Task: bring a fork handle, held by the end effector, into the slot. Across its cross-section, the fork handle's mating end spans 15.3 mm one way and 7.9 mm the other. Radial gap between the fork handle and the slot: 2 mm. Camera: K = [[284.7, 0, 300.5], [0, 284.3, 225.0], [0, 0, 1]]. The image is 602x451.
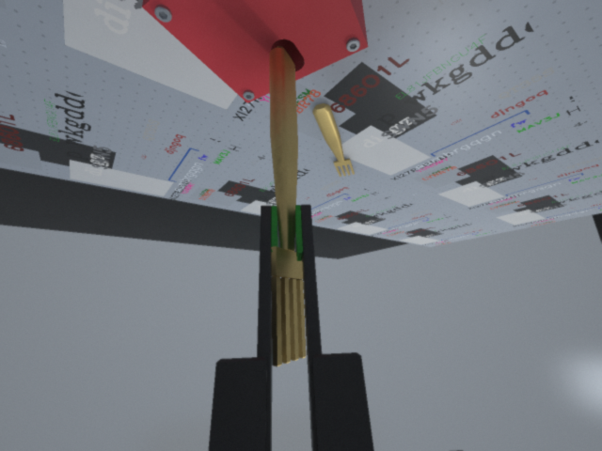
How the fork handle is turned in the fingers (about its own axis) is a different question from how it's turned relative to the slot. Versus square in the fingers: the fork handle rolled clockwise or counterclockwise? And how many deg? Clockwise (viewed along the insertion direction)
Counterclockwise, 32°
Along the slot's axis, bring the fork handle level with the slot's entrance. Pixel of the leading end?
(282, 54)
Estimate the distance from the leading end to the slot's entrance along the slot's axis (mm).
0 mm
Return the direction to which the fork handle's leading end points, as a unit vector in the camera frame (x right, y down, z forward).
[-0.04, -0.96, 0.29]
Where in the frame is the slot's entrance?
(288, 56)
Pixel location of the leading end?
(282, 54)
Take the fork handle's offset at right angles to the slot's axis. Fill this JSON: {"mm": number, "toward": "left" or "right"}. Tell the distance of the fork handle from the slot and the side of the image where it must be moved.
{"mm": 3, "toward": "right"}
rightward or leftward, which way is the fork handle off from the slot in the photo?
leftward
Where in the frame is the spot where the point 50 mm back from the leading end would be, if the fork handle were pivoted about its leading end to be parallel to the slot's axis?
(284, 148)
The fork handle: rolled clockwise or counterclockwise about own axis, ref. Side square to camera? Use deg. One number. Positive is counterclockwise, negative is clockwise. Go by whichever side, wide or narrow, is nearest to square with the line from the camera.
32
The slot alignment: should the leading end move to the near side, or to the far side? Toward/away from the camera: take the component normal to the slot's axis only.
Far side
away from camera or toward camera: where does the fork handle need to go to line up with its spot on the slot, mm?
away from camera, 1 mm
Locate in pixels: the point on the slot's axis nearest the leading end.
(288, 57)
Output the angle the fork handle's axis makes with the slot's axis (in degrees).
0°
